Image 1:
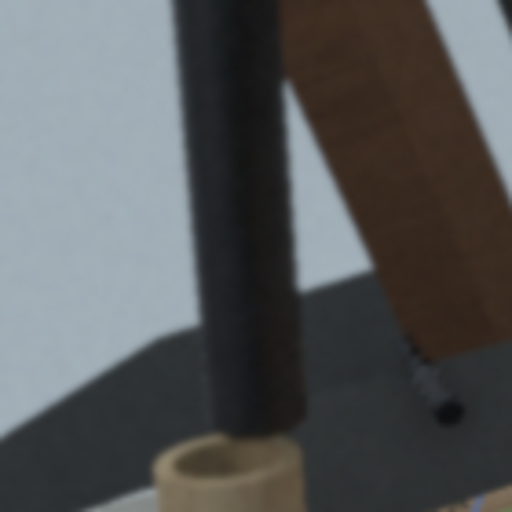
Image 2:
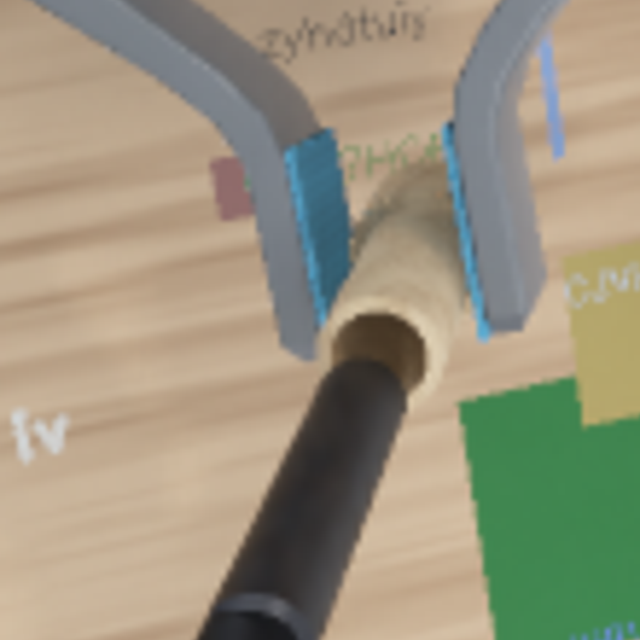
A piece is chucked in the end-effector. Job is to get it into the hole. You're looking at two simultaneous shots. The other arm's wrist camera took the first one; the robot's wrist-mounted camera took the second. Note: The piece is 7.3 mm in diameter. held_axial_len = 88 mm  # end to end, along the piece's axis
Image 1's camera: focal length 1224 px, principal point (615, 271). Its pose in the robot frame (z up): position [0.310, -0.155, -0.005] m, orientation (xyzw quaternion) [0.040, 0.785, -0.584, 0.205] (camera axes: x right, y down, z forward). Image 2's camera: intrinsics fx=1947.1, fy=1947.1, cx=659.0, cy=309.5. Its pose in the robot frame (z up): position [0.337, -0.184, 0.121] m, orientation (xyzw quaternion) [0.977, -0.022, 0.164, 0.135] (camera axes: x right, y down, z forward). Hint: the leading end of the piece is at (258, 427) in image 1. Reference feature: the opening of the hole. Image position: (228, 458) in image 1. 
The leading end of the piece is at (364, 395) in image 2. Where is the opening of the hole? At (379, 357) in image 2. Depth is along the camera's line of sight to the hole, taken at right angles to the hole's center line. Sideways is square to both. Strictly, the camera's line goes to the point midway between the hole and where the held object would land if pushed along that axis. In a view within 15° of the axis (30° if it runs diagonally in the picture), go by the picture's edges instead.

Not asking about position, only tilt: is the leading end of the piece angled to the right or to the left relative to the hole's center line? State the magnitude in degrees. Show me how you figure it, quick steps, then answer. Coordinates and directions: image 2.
Leading end at (364, 395)
30 mm back along its center line: (287, 576)
If it were straight, that would be at (287, 576)
The difference has a component of 0.0 px to the left
At about 15.2 px/mm, that's 0.0 / 15.2 = 0.0 mm
Its back end leans asin(0.0 / 30) = 0° that way
Answer: 0 deg

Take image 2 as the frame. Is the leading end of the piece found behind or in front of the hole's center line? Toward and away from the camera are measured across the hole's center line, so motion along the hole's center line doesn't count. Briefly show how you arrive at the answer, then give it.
Image 2: leading end at (364, 395), hole at (379, 357)
Image 1: leading end at (258, 427), hole at (228, 458)
Let g be the gap along the axis, d the offset away from image 2's camera, and s the offset to the right in image 2
s ≈ 0.1 mm
In image 2 it looks 3.3 mm out along the axis: 0.41 g + 0.91 d = 3.3
In image 1 it looks 2.0 mm out along the axis: 0.94 g + 0.21 d + 0.28 s = 2.0
Solving: g = 1.4 mm, d = 3.0 mm
Answer: Behind

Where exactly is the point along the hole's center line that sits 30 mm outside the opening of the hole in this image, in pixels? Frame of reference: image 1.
(194, 47)

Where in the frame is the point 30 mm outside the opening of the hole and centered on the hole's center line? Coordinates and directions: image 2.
(306, 528)

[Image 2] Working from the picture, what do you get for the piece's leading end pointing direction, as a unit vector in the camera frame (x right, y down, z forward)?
[0.03, -0.36, 0.93]

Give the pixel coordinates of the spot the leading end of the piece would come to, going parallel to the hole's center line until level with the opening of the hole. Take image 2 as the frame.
(367, 388)

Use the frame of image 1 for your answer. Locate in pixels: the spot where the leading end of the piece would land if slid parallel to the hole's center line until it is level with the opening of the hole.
(260, 445)
